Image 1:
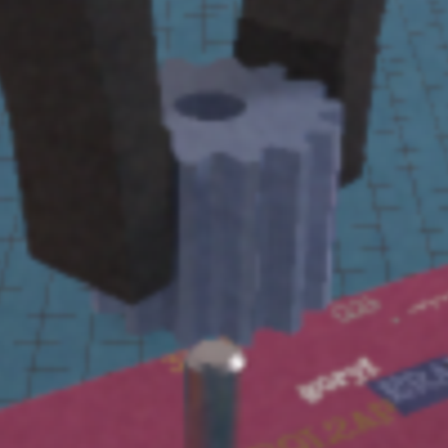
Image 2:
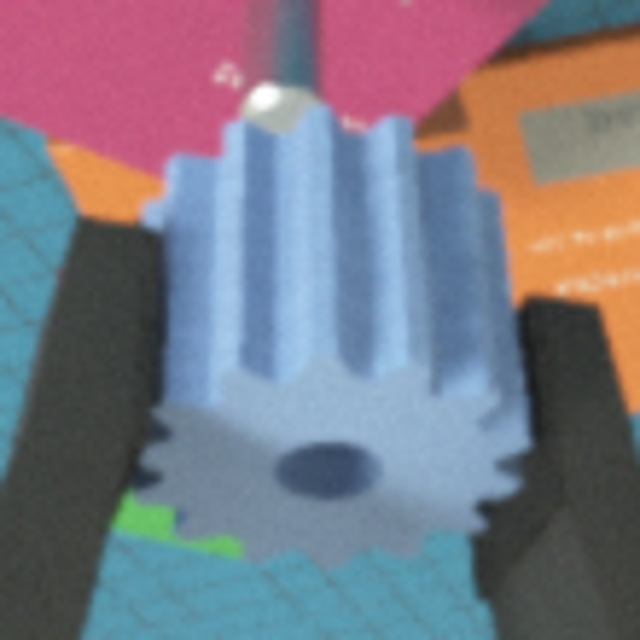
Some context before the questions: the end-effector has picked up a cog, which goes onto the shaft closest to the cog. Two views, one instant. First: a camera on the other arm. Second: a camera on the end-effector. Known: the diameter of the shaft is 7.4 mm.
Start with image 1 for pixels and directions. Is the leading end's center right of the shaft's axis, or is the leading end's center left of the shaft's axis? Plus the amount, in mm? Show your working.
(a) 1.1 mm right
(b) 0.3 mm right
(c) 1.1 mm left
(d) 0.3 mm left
Leading end at (207, 281), shaft at (214, 352)
Gap along the axis ≈ 11.9 mm
Pushed straight on, it lands at (205, 365)
Its miss has a component of 9.0 px left
Scale that way ≈ 8.07 px/mm
Offset = 9.0 / 8.07 = 1.1 mm
=> c
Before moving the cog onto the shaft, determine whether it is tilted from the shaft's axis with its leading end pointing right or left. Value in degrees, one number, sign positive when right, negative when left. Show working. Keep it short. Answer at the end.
Leading end at (207, 281)
20 mm back along its center line: (209, 127)
If it were straight, that would be at (209, 127)
The difference has a component of 0.0 px right
At about 8.91 px/mm, that's 0.0 / 8.91 = 0.0 mm
Its back end leans asin(0.0 / 20) = 0° that way
=> 0
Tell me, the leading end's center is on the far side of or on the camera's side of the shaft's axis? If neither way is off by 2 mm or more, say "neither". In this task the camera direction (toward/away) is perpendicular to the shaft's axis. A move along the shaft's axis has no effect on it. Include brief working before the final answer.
Image 1: leading end at (207, 281), shaft at (214, 352)
Image 2: leading end at (322, 228), shaft at (282, 122)
Let g be the gap along the axis, d the offset away from image 1's camera, and s the offset to the right in image 1
s ≈ -1.1 mm
In image 1 it looks 8.3 mm out along the axis: 0.84 g + 0.54 d = 8.3
In image 2 it looks 3.3 mm across the axis (right is positive): -0.92 d - 0.4 s = 3.3
Solving: g = 11.9 mm, d = -3.1 mm
=> camera's side
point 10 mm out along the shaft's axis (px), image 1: (216, 282)
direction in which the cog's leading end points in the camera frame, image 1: [0.07, 0.82, 0.57]
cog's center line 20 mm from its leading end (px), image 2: (327, 440)
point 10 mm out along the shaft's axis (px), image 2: (282, 211)
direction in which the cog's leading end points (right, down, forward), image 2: [-0.03, -0.72, 0.70]
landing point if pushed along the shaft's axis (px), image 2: (320, 120)
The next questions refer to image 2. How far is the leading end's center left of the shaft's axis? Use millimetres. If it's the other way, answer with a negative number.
-3.3
